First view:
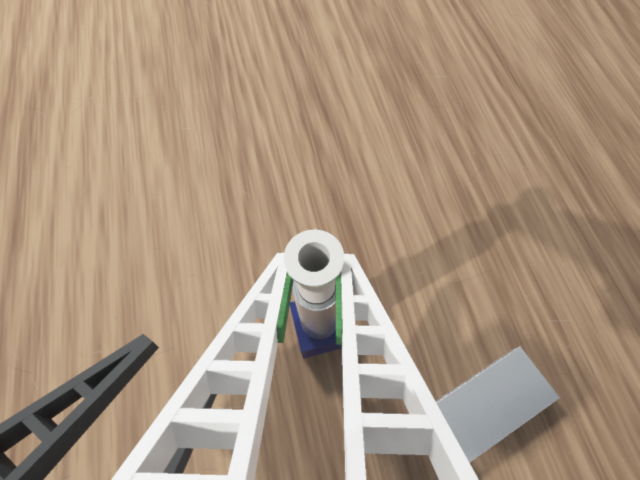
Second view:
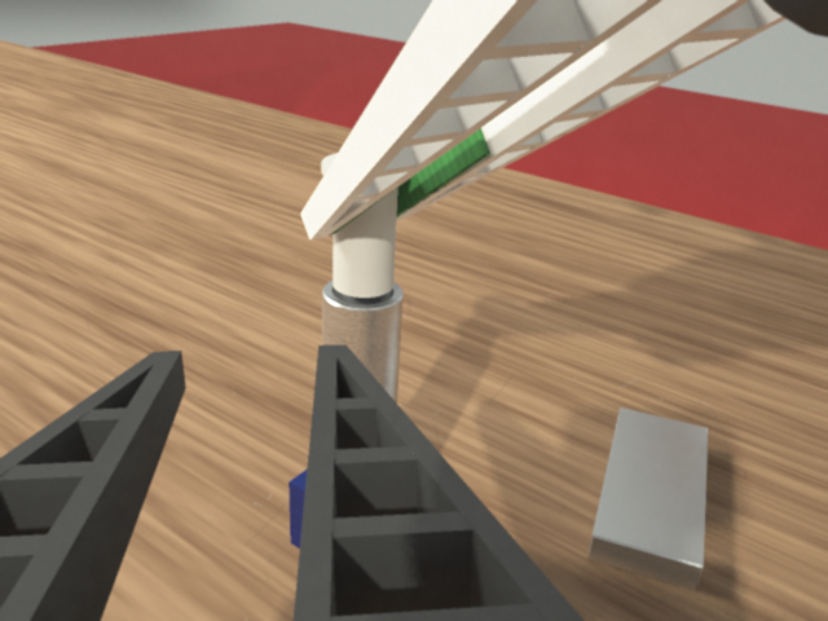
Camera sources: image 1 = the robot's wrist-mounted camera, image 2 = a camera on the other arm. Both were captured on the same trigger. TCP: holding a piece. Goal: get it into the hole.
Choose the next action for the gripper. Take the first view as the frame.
It's lined up and straight, so push it straight in.
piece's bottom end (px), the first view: (316, 285)
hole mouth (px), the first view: (316, 286)
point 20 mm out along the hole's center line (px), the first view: (315, 269)
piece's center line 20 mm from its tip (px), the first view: (315, 268)
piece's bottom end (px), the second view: (363, 283)
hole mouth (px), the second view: (363, 290)
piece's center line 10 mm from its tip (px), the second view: (364, 247)
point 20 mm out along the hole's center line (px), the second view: (365, 215)
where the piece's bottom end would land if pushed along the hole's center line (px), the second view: (363, 290)
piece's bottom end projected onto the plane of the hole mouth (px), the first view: (316, 286)
